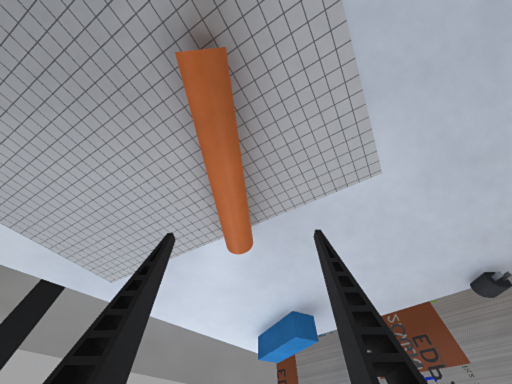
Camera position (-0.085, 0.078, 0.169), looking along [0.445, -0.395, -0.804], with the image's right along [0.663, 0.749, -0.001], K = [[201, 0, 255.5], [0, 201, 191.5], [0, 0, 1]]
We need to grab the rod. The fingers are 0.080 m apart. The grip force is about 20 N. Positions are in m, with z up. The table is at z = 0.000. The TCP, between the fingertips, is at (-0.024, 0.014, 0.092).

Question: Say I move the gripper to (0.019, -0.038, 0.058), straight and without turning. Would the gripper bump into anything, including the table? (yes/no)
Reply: no

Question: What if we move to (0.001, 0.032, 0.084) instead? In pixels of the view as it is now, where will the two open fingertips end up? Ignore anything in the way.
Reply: (228, 235) and (357, 232)

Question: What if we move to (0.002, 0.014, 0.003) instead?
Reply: (225, 180) and (307, 177)

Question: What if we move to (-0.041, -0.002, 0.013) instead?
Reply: (176, 166) and (267, 163)
